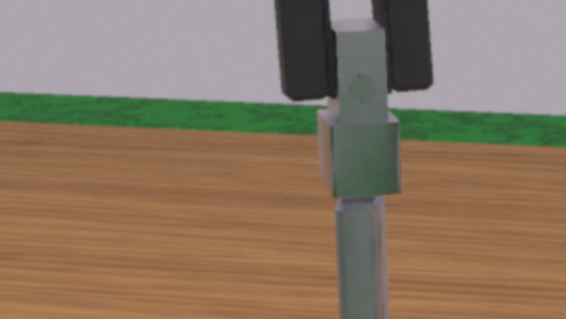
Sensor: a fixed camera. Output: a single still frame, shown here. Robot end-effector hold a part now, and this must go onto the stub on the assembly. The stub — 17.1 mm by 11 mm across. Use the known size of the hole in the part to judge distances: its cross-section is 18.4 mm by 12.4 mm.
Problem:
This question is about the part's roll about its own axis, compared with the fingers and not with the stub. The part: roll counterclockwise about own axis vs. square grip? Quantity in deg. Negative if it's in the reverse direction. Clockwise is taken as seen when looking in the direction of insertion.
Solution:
-0.1

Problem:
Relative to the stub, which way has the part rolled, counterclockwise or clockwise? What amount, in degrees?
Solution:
15.5 deg counterclockwise

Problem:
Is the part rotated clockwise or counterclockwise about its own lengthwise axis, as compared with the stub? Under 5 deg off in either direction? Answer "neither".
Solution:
Counterclockwise

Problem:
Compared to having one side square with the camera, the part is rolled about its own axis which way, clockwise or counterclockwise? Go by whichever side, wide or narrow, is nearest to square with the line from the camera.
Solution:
Counterclockwise

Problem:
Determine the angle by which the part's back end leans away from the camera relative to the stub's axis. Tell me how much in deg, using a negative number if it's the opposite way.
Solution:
0.2

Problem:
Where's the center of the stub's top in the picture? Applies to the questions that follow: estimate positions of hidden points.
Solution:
(359, 197)

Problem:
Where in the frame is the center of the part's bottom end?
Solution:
(360, 187)

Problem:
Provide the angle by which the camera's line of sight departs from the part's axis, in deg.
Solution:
78.0

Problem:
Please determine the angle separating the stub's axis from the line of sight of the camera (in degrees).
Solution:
77.6

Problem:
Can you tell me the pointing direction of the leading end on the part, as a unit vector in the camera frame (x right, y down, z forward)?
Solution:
[0.04, 0.98, 0.19]

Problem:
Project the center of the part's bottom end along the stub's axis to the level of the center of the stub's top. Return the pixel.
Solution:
(360, 194)

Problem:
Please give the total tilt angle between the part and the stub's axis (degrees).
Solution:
0.2
